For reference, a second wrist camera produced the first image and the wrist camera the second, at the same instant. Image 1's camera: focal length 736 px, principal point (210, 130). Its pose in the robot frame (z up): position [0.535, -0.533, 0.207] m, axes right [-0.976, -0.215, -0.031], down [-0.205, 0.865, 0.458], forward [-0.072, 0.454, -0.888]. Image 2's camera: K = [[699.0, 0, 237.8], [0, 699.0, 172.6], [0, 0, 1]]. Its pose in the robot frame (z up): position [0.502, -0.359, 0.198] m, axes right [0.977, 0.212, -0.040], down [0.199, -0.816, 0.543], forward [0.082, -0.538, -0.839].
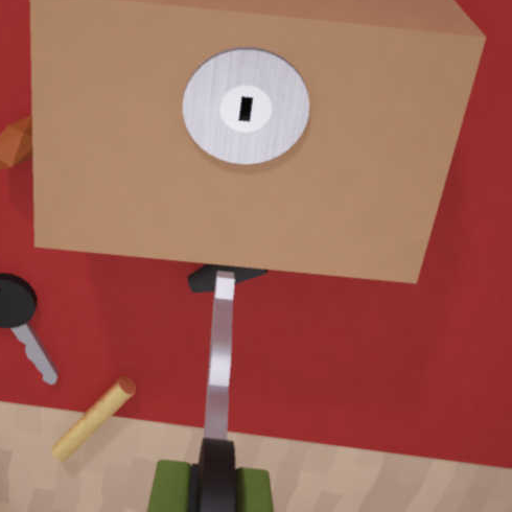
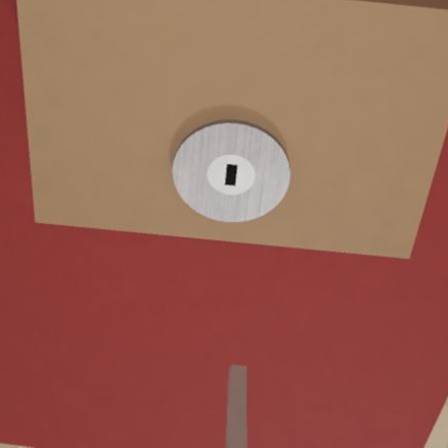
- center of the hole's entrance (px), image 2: (231, 174)
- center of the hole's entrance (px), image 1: (245, 109)

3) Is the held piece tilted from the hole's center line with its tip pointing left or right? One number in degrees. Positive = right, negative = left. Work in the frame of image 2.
-1

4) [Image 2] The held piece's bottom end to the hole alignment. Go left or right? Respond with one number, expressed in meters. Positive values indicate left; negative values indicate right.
0.0042

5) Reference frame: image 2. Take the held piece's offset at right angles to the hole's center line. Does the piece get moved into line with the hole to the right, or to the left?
left
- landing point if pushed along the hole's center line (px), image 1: (228, 106)
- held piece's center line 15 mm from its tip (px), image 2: (236, 428)

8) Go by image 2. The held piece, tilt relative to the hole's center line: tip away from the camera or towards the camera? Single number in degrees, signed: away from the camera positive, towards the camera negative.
11
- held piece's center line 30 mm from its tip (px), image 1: (214, 449)
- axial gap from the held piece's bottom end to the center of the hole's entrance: 0.0648 m
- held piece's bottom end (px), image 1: (224, 275)
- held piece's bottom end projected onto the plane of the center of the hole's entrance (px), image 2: (247, 176)
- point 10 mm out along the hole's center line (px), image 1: (246, 127)
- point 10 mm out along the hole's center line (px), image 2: (229, 196)
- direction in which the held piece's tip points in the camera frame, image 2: [0.01, -0.38, 0.92]
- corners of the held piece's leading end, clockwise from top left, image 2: (230, 364), (244, 366), (243, 374), (229, 373)
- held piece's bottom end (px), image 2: (236, 369)

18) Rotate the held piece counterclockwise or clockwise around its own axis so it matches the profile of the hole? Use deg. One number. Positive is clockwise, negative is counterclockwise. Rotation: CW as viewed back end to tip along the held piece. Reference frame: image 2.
-1

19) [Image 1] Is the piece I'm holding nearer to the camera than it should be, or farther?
It's nearer than it should be.

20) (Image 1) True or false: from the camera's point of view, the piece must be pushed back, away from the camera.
True

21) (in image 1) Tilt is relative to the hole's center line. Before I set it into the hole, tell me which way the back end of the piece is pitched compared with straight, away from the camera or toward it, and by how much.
Away from the camera by 11°
